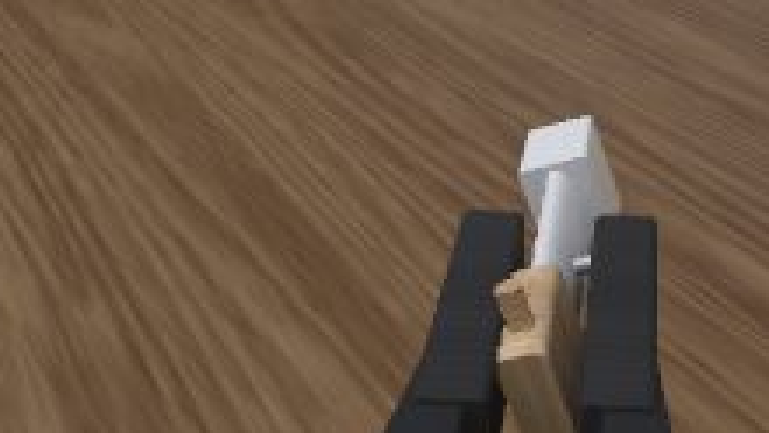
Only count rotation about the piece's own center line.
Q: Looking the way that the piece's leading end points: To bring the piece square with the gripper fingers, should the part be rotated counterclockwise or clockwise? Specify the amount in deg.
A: clockwise, 19°
